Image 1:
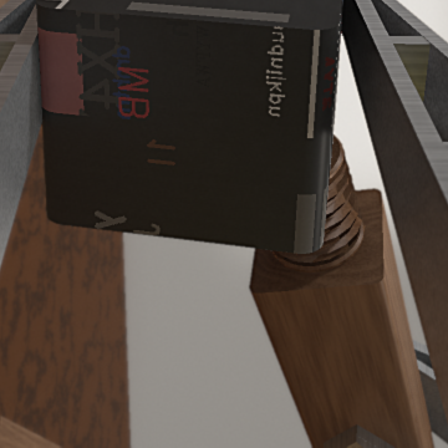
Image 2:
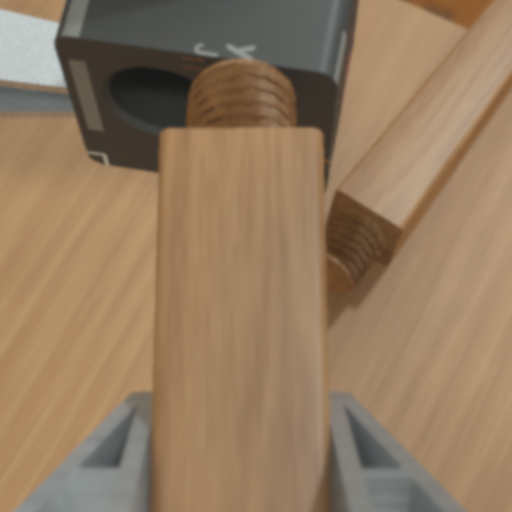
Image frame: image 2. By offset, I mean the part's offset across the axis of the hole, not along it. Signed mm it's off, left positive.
-11.5 mm

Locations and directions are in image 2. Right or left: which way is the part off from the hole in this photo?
It's off to the right.

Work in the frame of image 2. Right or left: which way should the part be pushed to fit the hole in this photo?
It should be pushed to the left.

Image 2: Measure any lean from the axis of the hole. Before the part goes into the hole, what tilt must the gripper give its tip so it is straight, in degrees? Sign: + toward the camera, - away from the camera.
+17.0°

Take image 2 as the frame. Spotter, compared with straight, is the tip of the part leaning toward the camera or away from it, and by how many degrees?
Away from the camera, 17.0°

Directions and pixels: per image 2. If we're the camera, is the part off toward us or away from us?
toward us

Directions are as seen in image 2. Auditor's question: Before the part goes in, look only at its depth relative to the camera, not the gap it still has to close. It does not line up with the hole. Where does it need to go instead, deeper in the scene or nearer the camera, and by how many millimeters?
Deeper in the scene, 10.8 mm

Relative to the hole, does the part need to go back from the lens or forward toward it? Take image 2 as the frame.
Back from the lens, 10.8 mm.

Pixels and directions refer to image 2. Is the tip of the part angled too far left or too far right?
Too far left
